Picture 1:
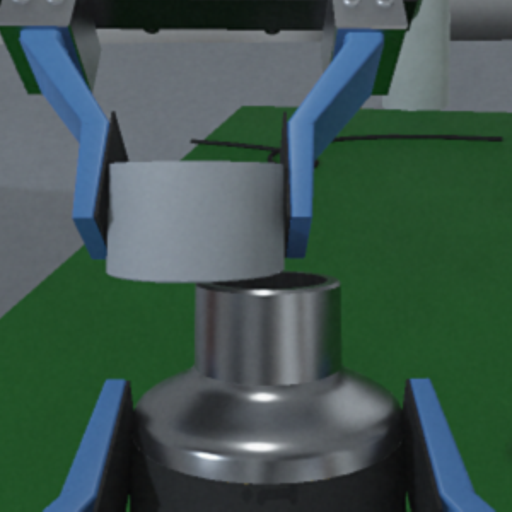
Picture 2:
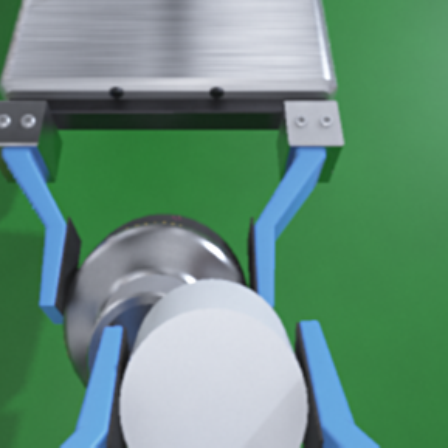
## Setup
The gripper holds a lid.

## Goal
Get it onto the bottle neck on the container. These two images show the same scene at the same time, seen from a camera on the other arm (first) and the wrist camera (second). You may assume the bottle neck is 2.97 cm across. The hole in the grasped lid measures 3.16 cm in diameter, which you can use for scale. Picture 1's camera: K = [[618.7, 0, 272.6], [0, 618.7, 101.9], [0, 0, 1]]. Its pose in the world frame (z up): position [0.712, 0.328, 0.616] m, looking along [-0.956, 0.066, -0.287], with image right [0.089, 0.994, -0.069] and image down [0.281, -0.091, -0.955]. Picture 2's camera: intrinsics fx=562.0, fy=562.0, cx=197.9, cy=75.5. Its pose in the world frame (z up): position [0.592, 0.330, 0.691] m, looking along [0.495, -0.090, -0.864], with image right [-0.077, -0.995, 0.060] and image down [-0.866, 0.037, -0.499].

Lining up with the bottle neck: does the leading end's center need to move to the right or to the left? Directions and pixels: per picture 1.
Right
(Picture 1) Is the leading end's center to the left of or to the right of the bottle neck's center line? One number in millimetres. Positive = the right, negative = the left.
-14.6
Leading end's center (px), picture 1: [196, 269]
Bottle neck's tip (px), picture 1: [268, 279]
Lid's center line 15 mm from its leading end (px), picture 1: [198, 195]
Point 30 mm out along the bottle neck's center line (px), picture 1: [268, 133]
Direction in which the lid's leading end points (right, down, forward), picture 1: [0.00, 0.99, -0.14]
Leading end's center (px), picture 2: [212, 359]
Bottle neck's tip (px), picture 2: [149, 358]
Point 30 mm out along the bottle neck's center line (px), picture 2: [132, 426]
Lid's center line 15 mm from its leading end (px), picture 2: [213, 390]
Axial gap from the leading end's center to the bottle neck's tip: 2.0 mm
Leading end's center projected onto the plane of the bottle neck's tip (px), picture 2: [212, 356]
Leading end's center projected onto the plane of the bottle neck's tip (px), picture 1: [196, 280]
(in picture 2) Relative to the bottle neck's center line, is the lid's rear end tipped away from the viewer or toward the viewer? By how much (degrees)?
0 deg
